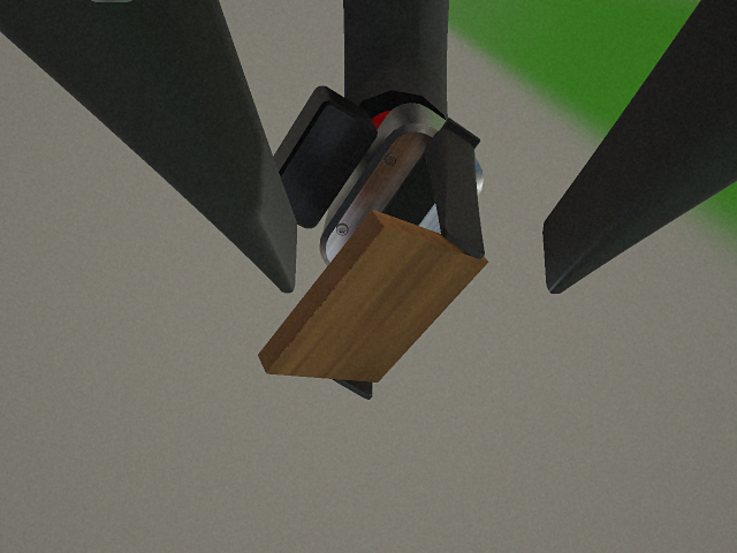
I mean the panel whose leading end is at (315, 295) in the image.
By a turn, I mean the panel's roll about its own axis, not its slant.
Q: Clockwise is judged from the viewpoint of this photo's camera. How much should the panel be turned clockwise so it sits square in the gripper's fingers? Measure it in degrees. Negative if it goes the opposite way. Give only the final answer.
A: -4
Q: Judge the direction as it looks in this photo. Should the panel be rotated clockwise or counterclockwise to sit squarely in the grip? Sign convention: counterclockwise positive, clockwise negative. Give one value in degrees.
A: 4
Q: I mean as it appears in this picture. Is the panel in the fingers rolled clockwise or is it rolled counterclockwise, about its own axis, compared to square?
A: clockwise
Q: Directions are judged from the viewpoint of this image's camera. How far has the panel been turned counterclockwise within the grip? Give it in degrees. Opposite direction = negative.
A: -4
